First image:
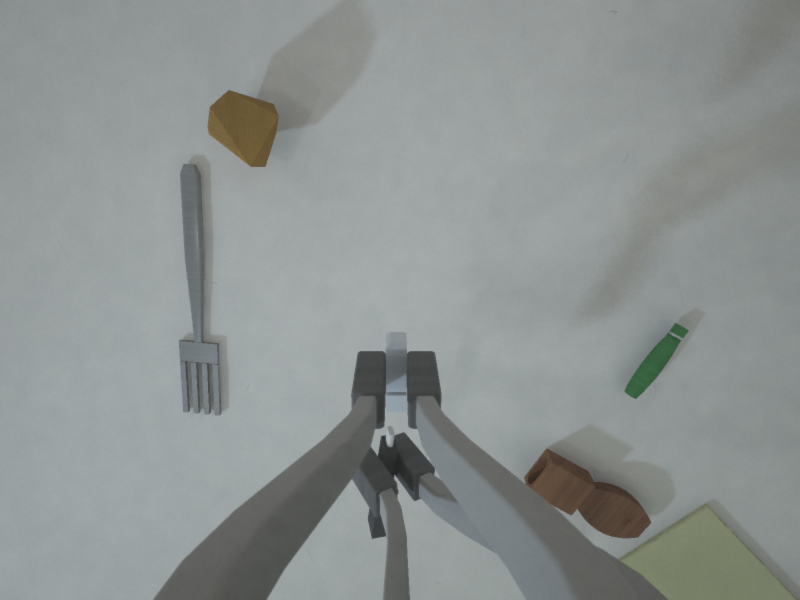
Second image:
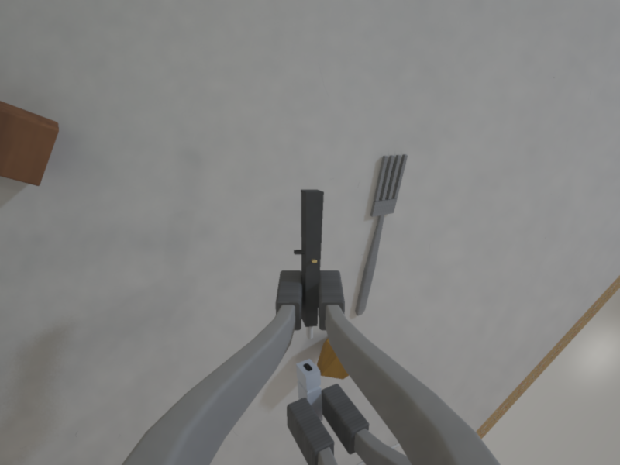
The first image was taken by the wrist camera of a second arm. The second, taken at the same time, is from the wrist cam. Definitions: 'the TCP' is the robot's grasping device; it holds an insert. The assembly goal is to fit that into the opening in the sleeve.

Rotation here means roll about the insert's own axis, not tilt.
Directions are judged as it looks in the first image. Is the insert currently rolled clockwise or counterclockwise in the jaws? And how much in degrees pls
Clockwise, 14 degrees
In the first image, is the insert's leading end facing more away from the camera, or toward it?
Toward
